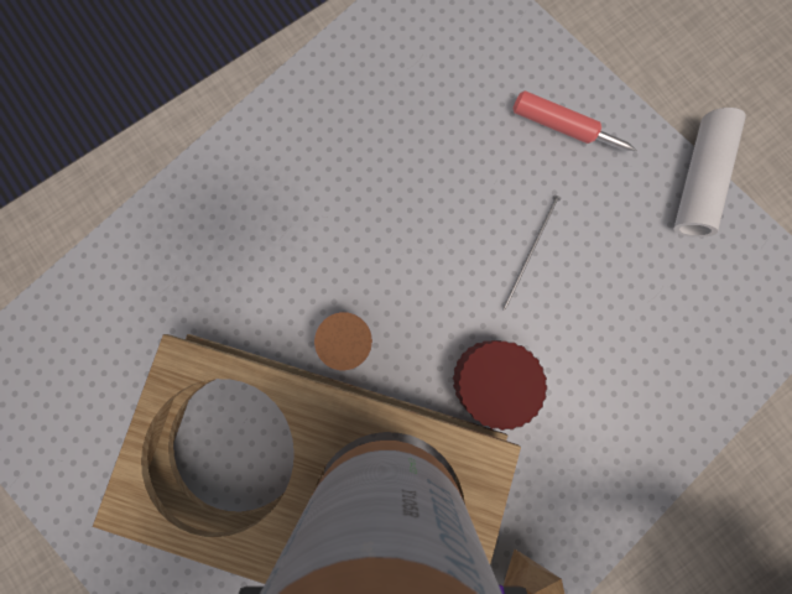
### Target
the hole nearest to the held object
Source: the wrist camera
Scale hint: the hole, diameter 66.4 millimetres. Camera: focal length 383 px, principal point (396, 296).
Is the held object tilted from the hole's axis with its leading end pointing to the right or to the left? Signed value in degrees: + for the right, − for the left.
0
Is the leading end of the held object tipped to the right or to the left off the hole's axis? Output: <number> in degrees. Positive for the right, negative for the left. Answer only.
0
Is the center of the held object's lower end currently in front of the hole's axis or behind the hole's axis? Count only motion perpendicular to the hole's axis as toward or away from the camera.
in front
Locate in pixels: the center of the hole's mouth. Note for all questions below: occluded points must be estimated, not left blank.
(388, 511)
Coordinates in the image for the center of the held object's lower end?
(387, 518)
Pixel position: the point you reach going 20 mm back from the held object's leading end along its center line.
(385, 544)
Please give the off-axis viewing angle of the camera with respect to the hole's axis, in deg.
23
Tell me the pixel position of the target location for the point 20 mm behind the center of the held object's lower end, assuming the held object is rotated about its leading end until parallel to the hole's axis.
(385, 545)
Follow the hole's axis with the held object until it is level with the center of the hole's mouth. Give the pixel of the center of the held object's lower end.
(387, 507)
